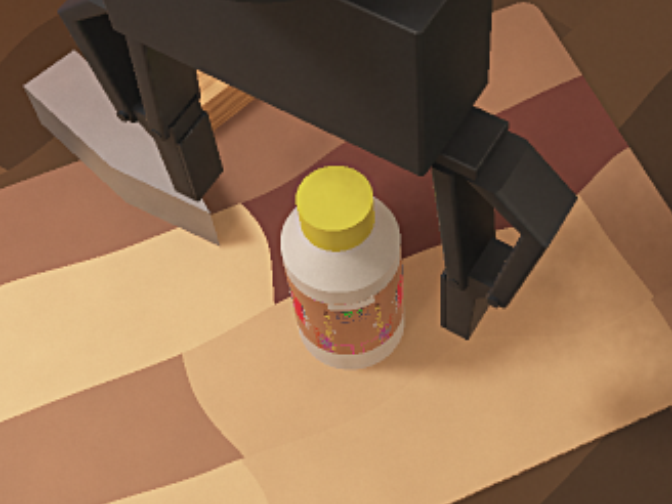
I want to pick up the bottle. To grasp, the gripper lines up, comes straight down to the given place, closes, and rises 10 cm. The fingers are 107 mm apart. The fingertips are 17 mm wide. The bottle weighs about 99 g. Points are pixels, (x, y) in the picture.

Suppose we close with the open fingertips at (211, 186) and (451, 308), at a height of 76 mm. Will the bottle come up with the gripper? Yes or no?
Yes
